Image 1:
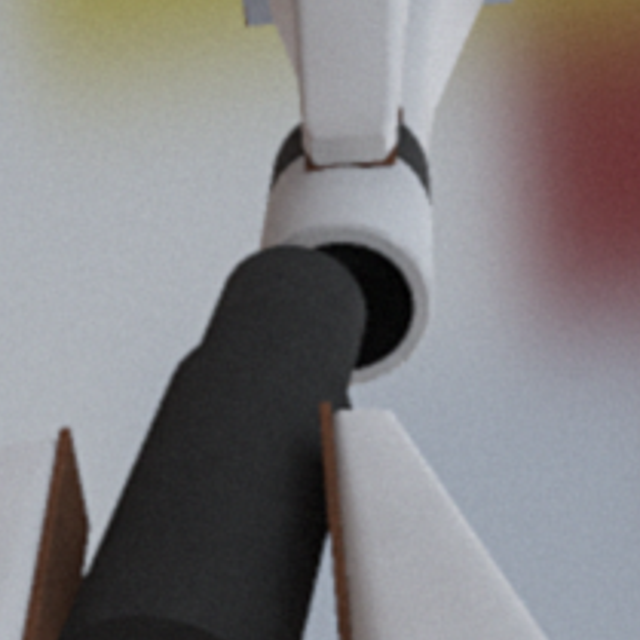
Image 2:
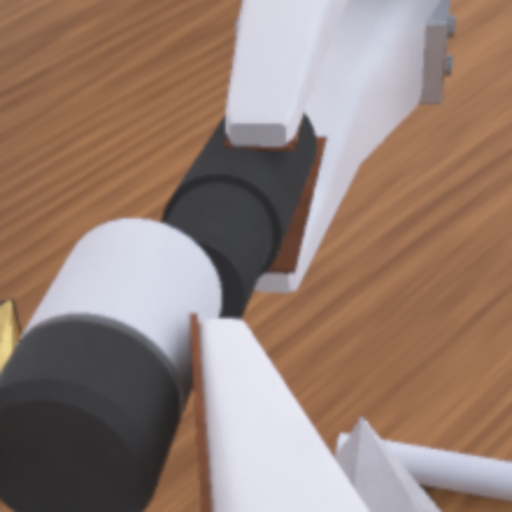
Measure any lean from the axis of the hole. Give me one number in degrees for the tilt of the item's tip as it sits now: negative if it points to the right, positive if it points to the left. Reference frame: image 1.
-6°
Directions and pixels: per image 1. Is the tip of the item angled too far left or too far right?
Too far right
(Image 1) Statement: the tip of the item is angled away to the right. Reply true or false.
true
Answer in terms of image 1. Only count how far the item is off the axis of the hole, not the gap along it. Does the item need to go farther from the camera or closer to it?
Farther from the camera, by 2.7 mm.
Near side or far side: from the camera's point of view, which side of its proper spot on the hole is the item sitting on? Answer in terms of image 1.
Near side
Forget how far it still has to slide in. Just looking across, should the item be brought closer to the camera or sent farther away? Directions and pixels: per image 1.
farther away
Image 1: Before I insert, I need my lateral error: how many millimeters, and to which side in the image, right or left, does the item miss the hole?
4.1 mm, left
